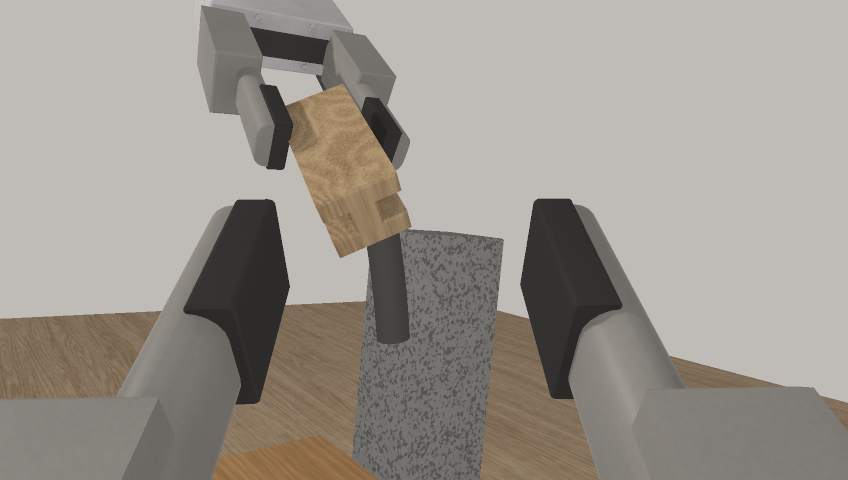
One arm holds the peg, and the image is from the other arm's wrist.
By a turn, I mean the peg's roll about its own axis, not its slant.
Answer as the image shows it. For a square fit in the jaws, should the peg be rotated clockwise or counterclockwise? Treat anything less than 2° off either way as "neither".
clockwise
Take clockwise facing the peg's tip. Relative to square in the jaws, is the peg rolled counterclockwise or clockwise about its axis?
counterclockwise
